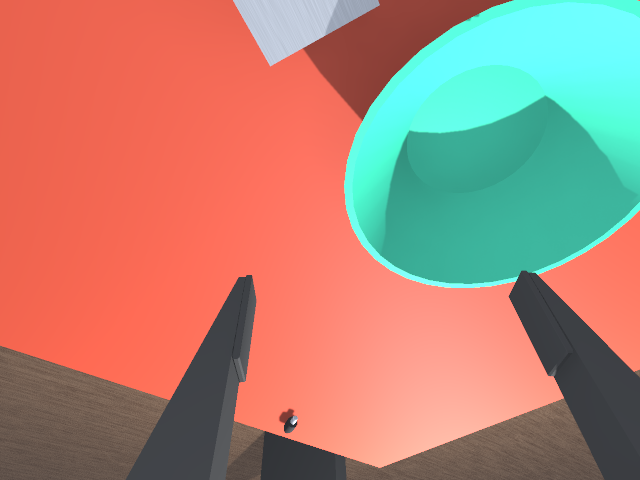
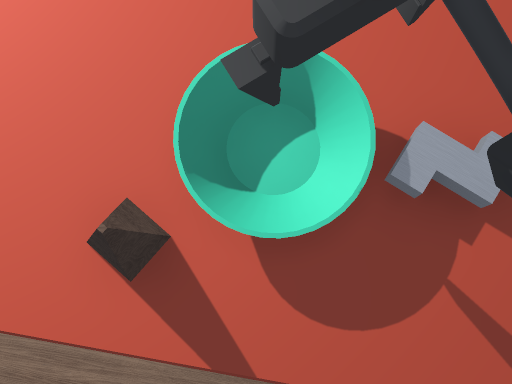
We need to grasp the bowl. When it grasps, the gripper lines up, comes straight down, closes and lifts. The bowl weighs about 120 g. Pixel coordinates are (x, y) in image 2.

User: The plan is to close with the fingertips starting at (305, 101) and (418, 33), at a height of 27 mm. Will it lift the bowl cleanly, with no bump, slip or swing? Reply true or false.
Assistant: false
